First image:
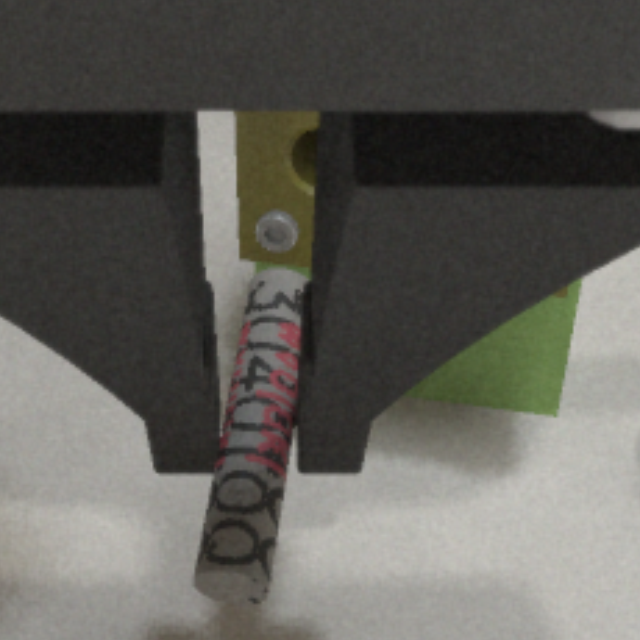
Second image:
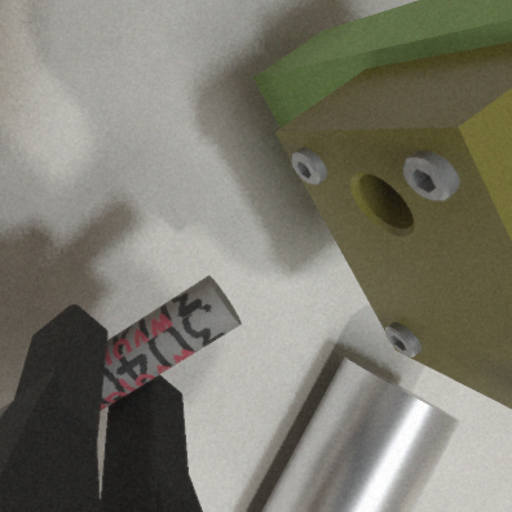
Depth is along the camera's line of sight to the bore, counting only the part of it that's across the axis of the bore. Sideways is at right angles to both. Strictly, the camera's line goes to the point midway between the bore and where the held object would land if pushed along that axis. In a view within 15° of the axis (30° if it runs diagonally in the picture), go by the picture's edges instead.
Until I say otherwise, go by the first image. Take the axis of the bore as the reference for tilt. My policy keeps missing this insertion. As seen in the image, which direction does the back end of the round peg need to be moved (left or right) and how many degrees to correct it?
Left, 10 degrees
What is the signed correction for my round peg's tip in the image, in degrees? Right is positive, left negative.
10°
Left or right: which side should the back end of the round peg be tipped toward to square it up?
Left
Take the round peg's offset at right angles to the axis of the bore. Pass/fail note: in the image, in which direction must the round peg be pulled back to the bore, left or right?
Left
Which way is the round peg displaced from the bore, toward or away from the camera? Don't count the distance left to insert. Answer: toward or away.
away
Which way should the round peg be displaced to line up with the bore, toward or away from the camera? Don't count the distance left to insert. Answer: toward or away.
toward
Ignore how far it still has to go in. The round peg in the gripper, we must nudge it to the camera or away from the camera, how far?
To the camera, 4.0 mm.
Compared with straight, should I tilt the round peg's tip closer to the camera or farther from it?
Farther from the camera.
